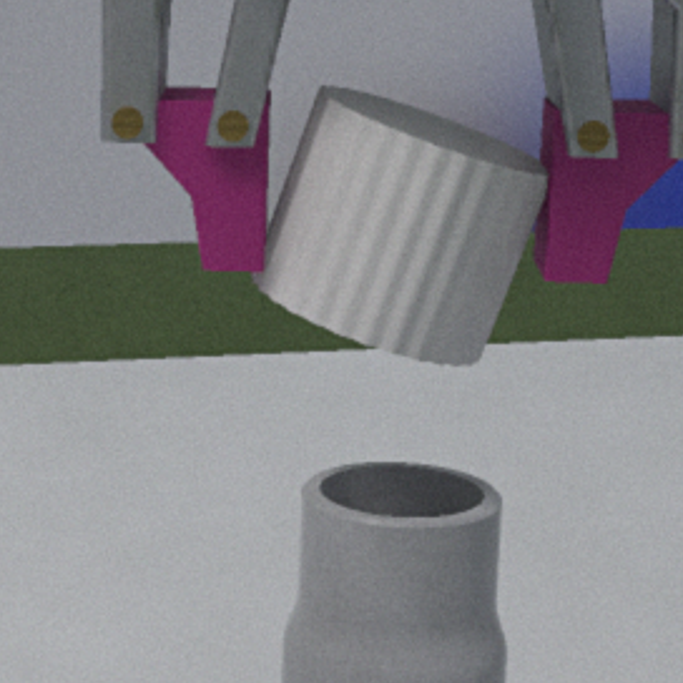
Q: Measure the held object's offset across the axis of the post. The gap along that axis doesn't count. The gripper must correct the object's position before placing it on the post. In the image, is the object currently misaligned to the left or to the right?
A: To the left
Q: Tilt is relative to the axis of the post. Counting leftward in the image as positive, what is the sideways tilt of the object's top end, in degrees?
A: -18°
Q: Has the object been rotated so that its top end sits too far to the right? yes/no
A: yes
